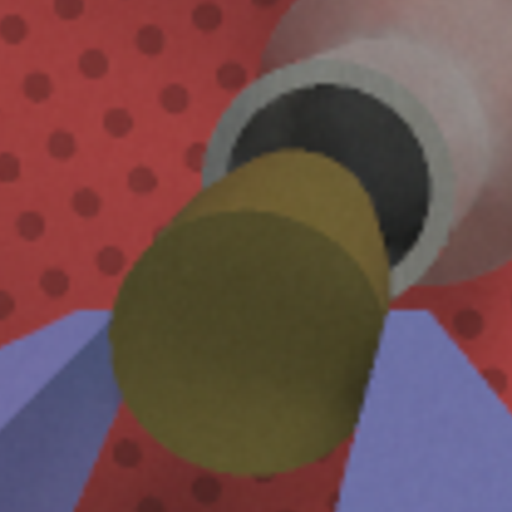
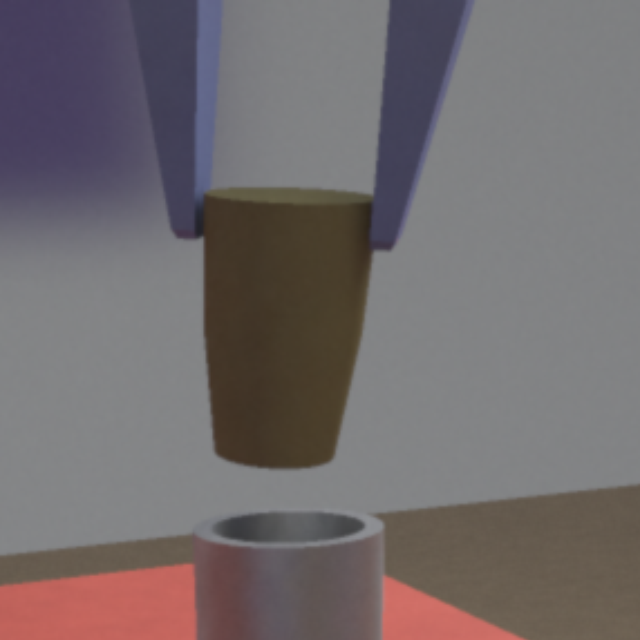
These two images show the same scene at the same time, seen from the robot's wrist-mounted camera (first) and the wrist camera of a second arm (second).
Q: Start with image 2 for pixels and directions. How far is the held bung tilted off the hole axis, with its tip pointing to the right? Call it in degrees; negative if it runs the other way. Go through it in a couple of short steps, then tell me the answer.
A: Tip at (274, 452)
20 mm back along its center line: (285, 282)
If it were straight, that would be at (271, 280)
The difference has a component of 14.1 px to the right
At about 8.74 px/mm, that's 14.1 / 8.74 = 1.6 mm
Its back end leans asin(1.6 / 20) = 5° that way, so its tip points to the left
Answer: -5

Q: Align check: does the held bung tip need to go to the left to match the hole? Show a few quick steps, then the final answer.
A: Tip at (274, 452), hole at (287, 526)
Gap along the axis ≈ 9.6 mm
Pushed straight in, it lands at (275, 530)
Its miss has a component of 12.4 px to the left
Scale that way ≈ 8.13 px/mm
Offset = 12.4 / 8.13 = 1.5 mm
Answer: No

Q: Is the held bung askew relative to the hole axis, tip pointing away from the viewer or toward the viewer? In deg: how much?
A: Away, 7°

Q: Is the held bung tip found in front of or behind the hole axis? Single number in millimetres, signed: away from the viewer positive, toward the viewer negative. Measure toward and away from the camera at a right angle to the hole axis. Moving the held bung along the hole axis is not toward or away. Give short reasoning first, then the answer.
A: Image 2: tip at (274, 452), hole at (287, 526)
Image 1: tip at (293, 231), hole at (327, 188)
Let g be the gap along the axis, d the offset away from image 2's camera, and s the offset to the right in image 2
s ≈ -1.5 mm
In image 2 it looks 9.0 mm out along the axis: 0.98 g + 0.21 d = 9.0
In image 1 it looks 1.2 mm across the axis (down is positive): -0.89 d + 0.46 s = 1.2
Solving: g = 9.6 mm, d = -2.1 mm
Answer: -2.1

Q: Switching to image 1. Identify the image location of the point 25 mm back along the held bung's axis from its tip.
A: (256, 324)

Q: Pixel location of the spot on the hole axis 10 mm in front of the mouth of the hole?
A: (305, 204)

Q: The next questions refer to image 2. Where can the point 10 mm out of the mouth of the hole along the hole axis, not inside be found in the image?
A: (286, 446)

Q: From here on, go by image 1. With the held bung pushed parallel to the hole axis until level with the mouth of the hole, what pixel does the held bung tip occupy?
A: (315, 214)
